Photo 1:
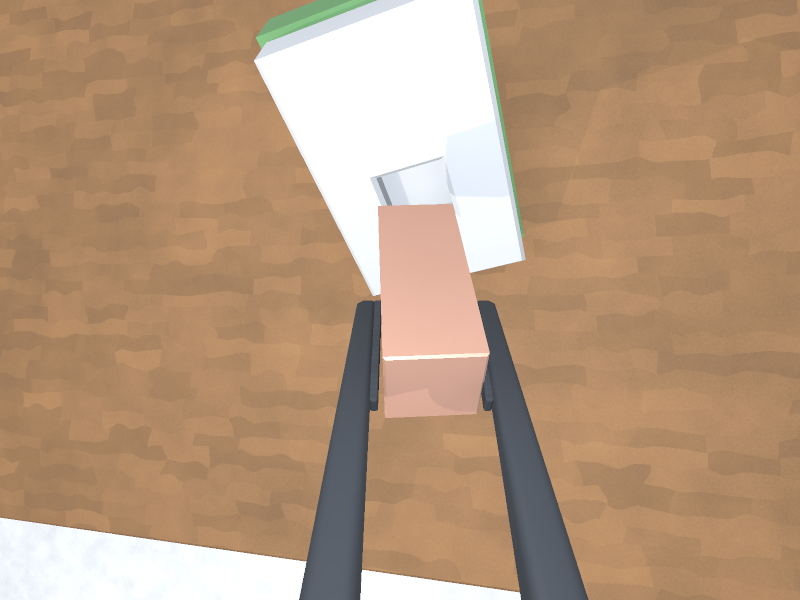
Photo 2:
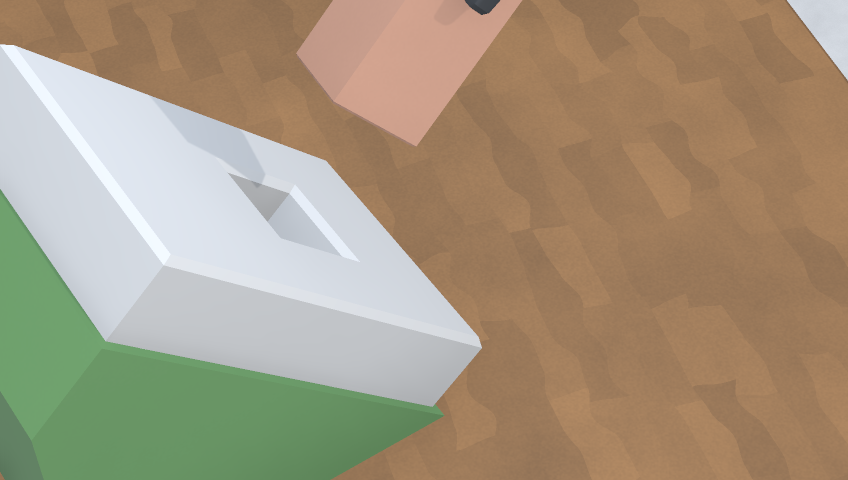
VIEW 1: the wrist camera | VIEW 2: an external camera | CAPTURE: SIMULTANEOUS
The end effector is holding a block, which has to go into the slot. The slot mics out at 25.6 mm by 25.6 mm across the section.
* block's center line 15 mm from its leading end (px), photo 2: [393, 47]
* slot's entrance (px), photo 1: [417, 199]
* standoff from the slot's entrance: 30.6 mm
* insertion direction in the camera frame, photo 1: [0.00, -0.69, 0.72]

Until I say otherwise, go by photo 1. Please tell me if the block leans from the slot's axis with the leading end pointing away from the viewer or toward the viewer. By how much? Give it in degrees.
away, 0.8°

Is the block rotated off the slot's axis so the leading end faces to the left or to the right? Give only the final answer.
left

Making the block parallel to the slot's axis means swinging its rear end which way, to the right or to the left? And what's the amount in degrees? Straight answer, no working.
left, 3.0°
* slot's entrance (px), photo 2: [288, 209]
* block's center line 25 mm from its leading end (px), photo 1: [420, 282]
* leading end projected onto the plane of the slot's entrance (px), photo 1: [412, 187]
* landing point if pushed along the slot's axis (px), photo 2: [273, 205]

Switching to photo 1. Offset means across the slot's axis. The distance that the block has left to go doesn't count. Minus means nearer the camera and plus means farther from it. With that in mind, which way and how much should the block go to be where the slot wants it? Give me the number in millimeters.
+5.2 mm
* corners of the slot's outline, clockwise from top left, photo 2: [224, 163], [294, 187], [351, 255], [281, 234]
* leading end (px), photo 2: [354, 101]
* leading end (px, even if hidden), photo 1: [414, 234]

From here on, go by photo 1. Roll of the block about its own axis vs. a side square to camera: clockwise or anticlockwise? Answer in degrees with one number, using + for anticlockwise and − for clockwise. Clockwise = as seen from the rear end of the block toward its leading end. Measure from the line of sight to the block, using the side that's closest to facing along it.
-7.1
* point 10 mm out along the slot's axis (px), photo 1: [418, 213]

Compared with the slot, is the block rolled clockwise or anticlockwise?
clockwise

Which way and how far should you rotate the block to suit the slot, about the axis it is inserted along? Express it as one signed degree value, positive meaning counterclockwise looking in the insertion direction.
+18.1°
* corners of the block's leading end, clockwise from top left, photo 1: [379, 206], [450, 204], [446, 260], [381, 262]
